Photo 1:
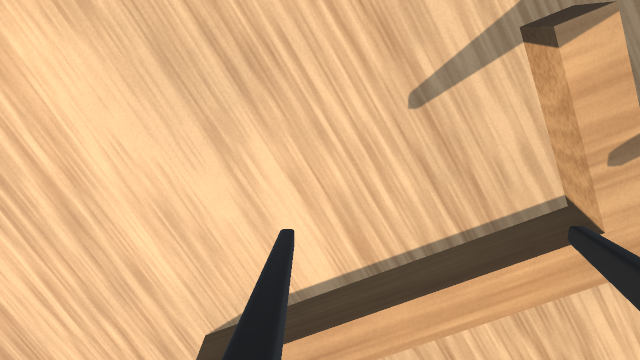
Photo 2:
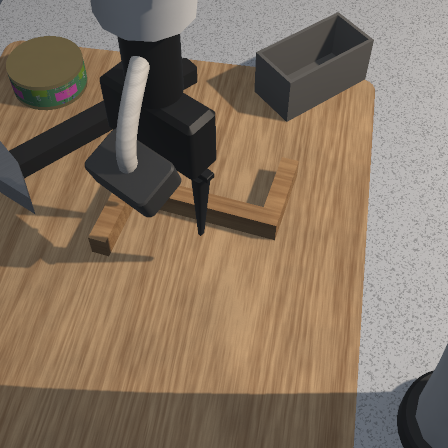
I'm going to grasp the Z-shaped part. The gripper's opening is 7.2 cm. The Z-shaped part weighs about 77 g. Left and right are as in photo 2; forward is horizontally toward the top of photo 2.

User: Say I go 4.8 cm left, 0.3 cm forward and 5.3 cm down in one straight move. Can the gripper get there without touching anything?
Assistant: No
